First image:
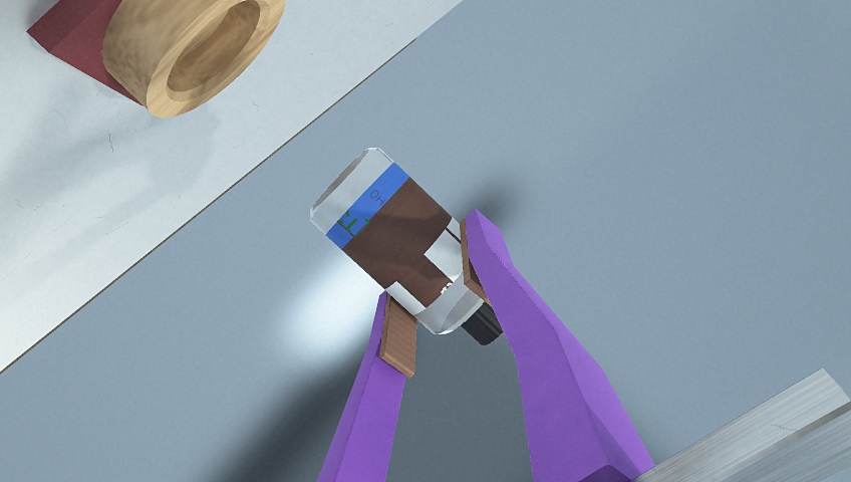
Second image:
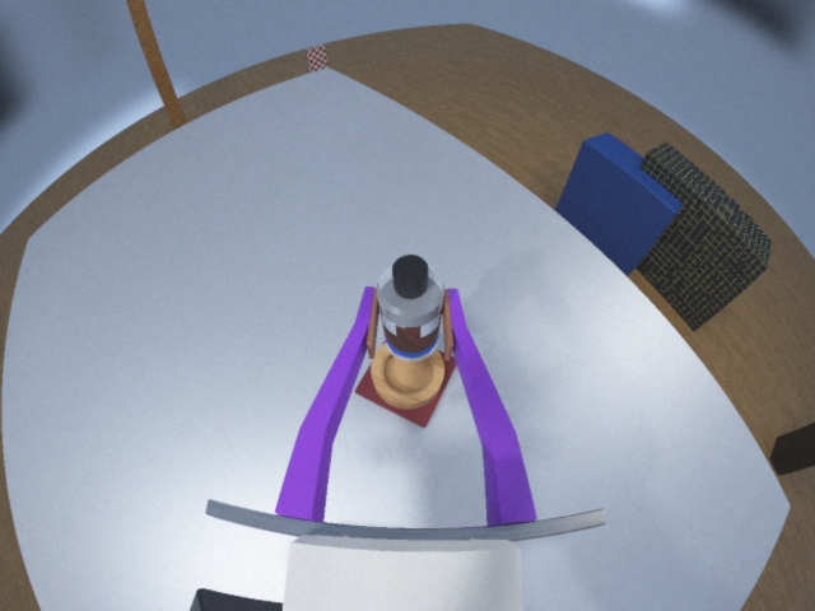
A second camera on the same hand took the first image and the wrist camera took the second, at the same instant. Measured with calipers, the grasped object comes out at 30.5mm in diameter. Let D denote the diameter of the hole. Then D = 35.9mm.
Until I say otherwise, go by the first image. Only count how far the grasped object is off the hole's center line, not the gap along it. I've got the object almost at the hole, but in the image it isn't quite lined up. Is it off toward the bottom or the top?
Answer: bottom
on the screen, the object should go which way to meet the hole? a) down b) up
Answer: b
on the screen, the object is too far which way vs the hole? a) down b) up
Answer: a
